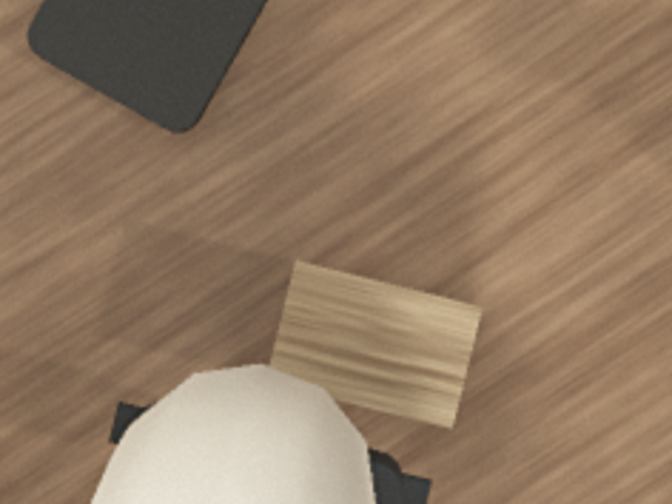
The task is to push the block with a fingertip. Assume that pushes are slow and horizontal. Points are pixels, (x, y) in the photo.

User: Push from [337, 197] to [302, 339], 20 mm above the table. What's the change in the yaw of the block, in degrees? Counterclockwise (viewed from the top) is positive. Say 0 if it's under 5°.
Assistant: 35
